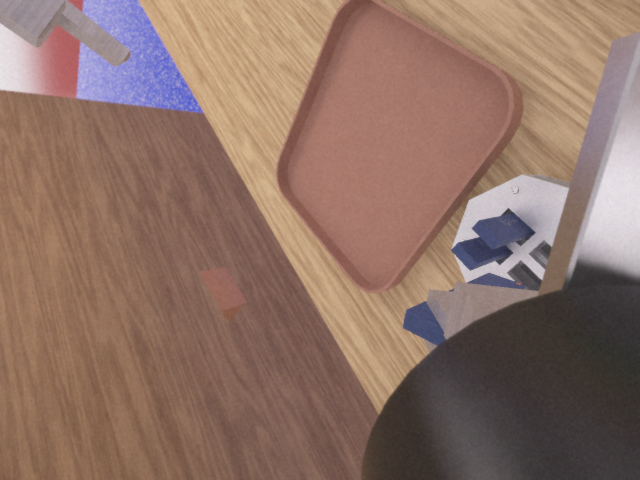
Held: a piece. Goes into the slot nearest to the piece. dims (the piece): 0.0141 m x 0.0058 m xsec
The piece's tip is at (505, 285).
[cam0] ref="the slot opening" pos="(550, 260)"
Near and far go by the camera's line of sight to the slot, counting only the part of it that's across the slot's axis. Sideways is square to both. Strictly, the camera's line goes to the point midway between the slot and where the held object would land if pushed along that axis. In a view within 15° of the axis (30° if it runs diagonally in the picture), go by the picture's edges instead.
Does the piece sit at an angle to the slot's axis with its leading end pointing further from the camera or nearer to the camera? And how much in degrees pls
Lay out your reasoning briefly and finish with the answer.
If it were straight, the piece would be seen about 25° from end-on
It's seen about 23° from end-on
Its tail end leans 25 - 23 = 2° nearer to the camera, so its leading end points further from the camera
So: 2° further
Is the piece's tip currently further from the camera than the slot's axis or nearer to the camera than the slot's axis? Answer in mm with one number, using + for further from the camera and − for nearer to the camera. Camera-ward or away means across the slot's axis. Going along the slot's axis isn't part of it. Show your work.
Leading end at (505, 285), slot at (550, 260)
Gap along the axis ≈ 62.9 mm
Pushed straight in, it lands at (554, 259)
Its miss has a component of 3.2 px nearer to the camera
Scale that way ≈ 2.06 px/mm
Offset = 3.2 / 2.06 = 1.6 mm
So: -1.6
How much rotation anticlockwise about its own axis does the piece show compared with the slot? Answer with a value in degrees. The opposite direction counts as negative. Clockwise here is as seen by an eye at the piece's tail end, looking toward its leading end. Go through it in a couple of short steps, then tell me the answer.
Across its leading end, its midline runs from (488, 279) to (522, 291)
Matched to the slot, that would run from (492, 272) to (518, 298)
So it's rolled about 30° anticlockwise
So: +30
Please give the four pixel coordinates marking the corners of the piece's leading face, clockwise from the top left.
(490, 273), (524, 285), (521, 297), (487, 284)
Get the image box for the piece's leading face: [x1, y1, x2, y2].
[487, 273, 524, 297]
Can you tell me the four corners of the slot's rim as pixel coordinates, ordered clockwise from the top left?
(528, 253), (544, 240), (574, 267), (557, 281)
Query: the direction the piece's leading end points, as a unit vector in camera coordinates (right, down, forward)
[0.71, -0.10, 0.70]
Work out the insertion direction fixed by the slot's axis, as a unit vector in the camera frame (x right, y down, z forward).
[0.73, -0.11, 0.68]
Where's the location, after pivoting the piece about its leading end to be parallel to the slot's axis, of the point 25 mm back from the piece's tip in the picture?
(476, 299)
